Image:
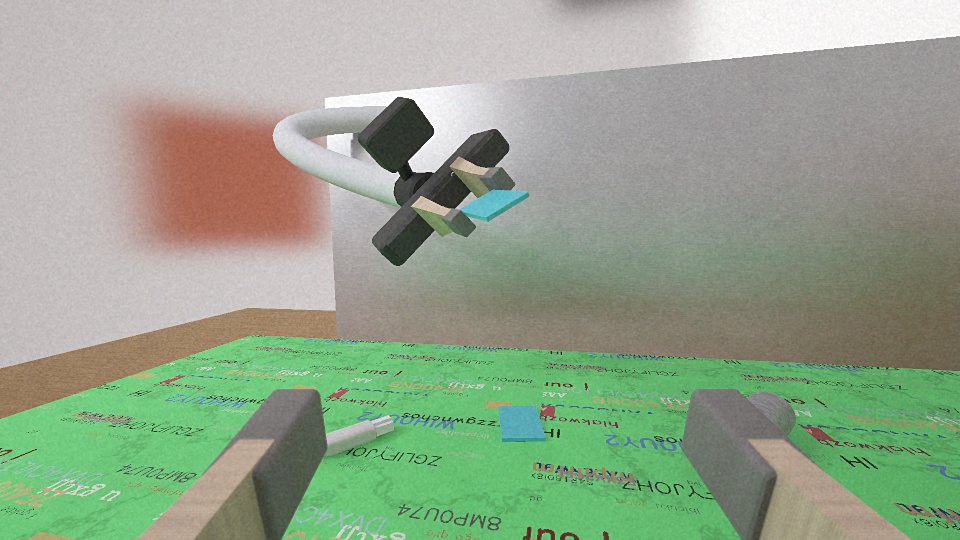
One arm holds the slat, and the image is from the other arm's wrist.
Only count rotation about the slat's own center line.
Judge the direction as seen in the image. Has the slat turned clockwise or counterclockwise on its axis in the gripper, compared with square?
clockwise
